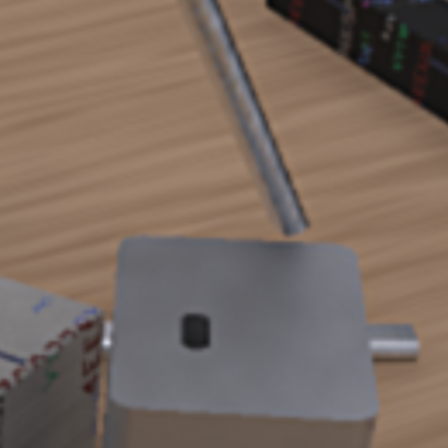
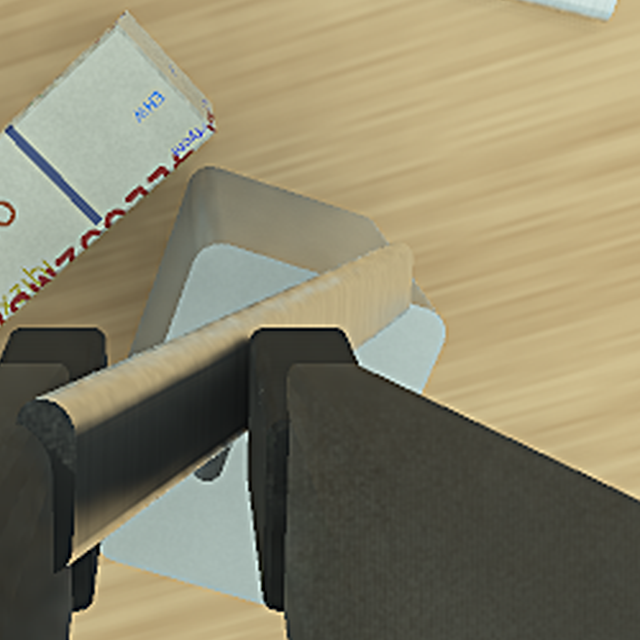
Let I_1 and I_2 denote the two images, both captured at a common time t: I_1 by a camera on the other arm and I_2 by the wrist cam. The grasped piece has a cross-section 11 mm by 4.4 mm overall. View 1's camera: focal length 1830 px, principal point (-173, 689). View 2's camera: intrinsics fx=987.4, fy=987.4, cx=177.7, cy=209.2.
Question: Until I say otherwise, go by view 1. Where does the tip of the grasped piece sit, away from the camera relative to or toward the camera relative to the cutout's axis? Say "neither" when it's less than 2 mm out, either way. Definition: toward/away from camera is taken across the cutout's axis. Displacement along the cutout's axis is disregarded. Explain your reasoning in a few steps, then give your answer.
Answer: View 1: tip at (289, 223), cutout at (195, 331)
View 2: tip at (396, 279), cutout at (214, 449)
Let g be the gap along the axis, d the offset away from view 1's camera, and s the offset to the right in view 1
s ≈ 12.5 mm
In view 1 it looks 18.9 mm out along the axis: 0.87 g + 0.49 d - 0.01 s = 18.9
In view 2 it looks -21.8 mm out along the axis: 0.48 g - 0.78 d + 0.41 s = -21.8
Solving: g = 1.8 mm, d = 35.6 mm
So: away
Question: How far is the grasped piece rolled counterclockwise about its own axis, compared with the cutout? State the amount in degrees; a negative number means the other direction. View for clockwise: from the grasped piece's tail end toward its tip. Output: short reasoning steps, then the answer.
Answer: Across its tip, its midline runs from (277, 230) to (301, 216)
Matched to the cutout, that would run from (277, 228) to (302, 218)
So it's rolled about 19° counterclockwise
So: 19
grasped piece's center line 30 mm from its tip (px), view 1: (223, 64)
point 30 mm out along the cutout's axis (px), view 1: (217, 147)
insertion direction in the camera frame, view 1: [0.03, 0.76, 0.65]
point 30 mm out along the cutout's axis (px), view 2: (222, 570)
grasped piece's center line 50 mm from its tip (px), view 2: (275, 351)
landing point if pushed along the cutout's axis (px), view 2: (393, 275)
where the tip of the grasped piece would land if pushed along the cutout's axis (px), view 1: (288, 232)
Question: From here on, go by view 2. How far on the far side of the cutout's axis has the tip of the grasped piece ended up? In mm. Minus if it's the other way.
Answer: -19.2
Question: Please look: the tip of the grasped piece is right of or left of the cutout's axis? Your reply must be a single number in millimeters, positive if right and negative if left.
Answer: 32.7
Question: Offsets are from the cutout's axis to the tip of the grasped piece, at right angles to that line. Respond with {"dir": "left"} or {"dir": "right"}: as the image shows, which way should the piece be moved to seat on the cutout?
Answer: {"dir": "left"}
